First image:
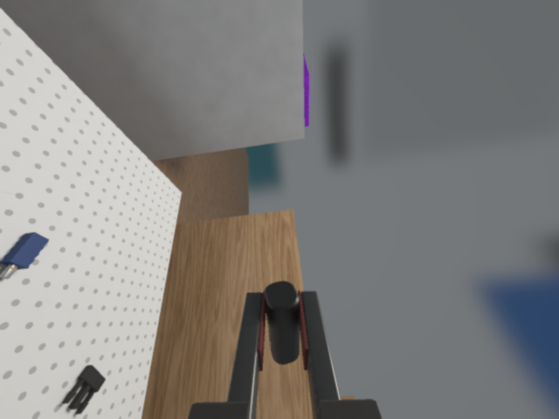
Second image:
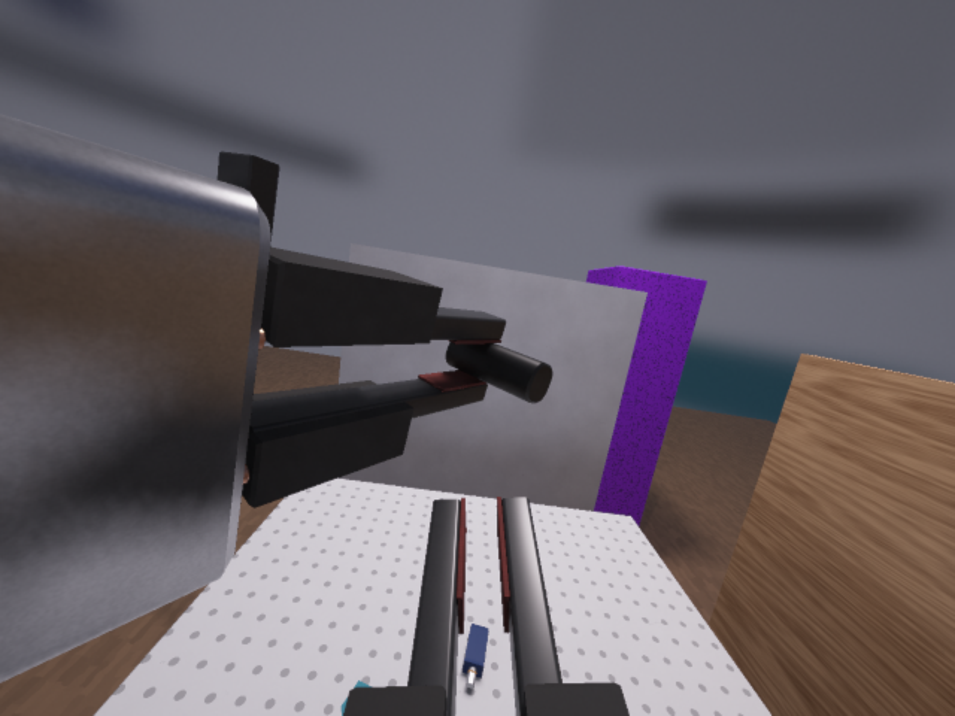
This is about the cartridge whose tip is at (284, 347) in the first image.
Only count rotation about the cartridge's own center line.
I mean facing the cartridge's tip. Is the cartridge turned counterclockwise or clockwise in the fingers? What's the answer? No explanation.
Clockwise
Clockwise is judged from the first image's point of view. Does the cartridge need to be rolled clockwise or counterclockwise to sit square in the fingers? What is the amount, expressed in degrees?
Clockwise, 15 degrees
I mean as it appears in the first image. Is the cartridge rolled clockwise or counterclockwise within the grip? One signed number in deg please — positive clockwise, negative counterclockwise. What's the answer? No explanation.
-15
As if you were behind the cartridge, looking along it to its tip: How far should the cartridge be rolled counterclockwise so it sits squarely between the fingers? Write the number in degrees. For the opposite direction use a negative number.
-15
